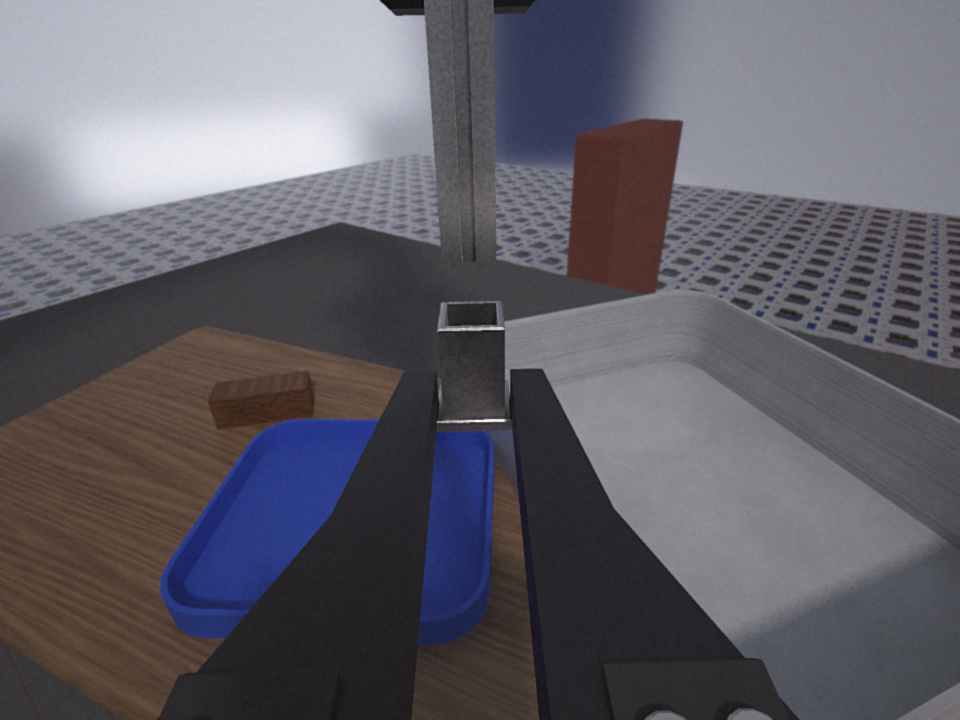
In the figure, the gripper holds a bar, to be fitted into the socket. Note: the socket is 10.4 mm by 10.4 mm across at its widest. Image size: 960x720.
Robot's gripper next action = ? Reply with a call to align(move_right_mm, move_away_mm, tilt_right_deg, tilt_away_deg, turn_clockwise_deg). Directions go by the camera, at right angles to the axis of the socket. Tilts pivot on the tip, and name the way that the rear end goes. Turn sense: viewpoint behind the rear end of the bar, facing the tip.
align(0.0, 0.0, 0, 0, 0)
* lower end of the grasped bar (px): (469, 257)
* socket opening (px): (471, 314)
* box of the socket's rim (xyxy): [444, 302, 497, 326]
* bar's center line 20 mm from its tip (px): (465, 146)
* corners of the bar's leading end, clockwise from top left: (444, 250), (494, 248), (496, 266), (442, 267)

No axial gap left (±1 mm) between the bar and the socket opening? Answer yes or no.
no
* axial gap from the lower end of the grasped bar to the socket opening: 11.9 mm
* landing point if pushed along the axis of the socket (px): (471, 314)
